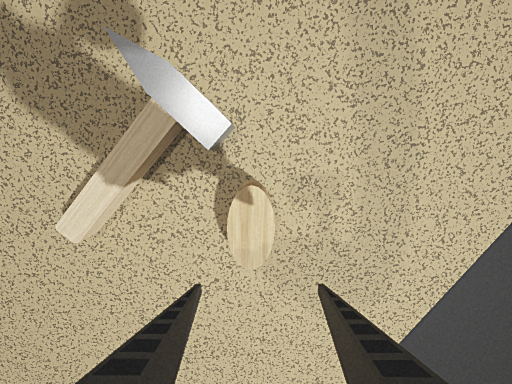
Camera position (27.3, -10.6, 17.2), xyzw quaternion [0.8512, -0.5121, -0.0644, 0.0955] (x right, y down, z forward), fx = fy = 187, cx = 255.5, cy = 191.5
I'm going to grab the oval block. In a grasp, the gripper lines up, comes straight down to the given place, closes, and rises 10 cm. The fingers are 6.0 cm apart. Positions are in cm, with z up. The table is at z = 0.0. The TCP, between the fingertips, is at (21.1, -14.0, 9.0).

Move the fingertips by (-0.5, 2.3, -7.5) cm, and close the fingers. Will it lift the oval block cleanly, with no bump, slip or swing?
No.
